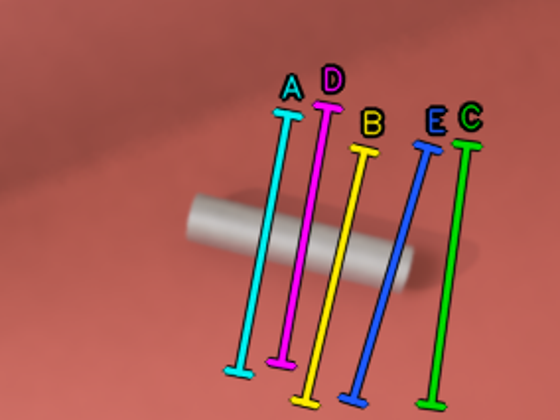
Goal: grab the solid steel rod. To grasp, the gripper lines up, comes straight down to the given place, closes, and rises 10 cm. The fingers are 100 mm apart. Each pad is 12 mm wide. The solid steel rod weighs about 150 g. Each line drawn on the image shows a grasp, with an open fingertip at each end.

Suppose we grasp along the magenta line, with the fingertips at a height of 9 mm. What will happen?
It's held firmly, and lifts cleanly.
